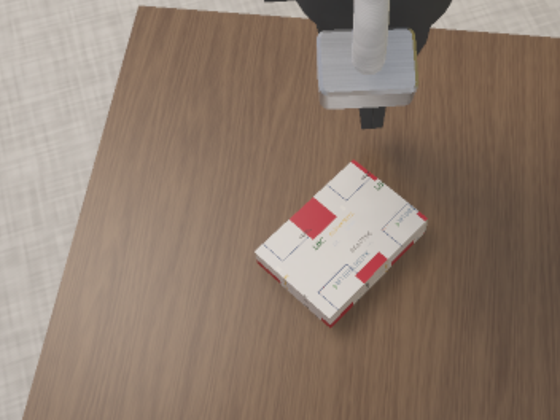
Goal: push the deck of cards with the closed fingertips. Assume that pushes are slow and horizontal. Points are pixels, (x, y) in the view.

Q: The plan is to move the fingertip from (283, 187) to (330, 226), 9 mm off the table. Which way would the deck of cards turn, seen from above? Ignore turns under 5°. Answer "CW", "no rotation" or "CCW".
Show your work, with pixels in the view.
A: In the view, it goes mostly right.
The center of mass is at (342, 241).
The push's line passes through the center of mass.
Pushing right, through the center of mass, slides it with almost no turn.
Answer: no rotation
